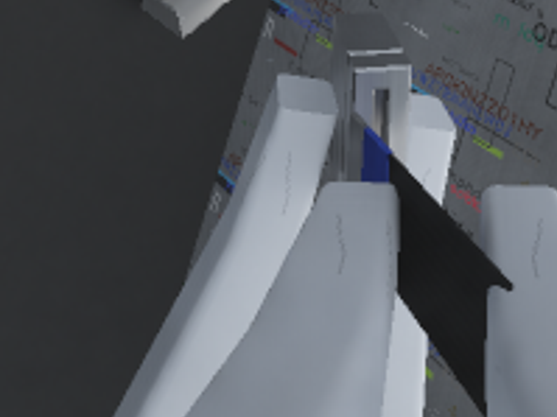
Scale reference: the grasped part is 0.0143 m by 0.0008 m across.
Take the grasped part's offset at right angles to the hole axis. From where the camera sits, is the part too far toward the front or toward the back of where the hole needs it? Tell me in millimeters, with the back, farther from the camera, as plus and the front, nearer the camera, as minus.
-3.1 mm
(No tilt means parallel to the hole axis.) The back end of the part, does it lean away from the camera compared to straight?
Yes
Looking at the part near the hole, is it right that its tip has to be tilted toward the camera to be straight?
No
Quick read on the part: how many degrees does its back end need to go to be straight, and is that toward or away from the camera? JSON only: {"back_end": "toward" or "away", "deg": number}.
{"back_end": "toward", "deg": 8}
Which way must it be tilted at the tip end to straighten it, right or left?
right
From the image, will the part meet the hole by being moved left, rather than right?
No
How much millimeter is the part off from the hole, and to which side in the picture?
4.3 mm to the left
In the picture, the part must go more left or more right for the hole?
More right
